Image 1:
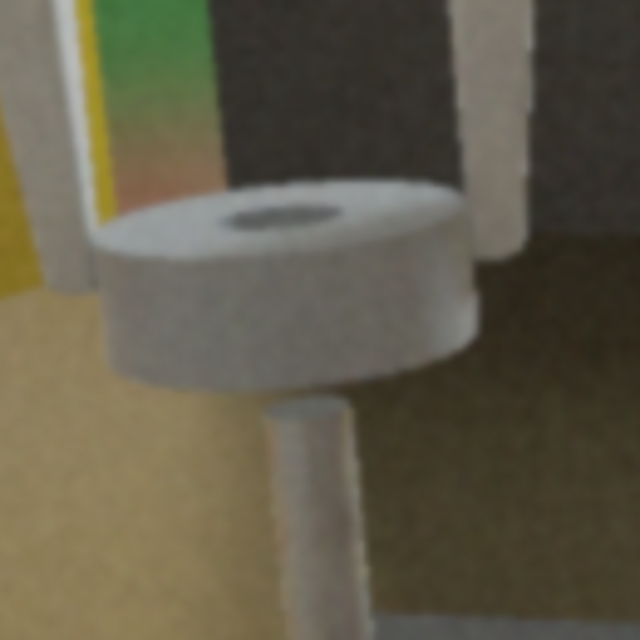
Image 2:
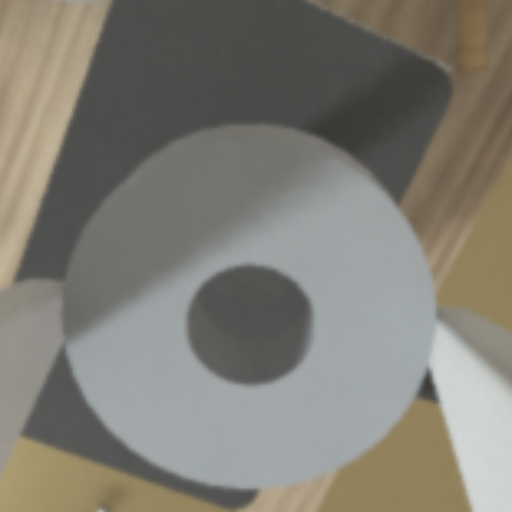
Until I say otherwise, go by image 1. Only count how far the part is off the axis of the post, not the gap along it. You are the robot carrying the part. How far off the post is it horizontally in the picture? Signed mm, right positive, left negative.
-1.1 mm

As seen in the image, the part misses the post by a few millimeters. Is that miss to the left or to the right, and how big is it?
To the left, 1.1 mm

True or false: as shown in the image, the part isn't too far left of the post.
False
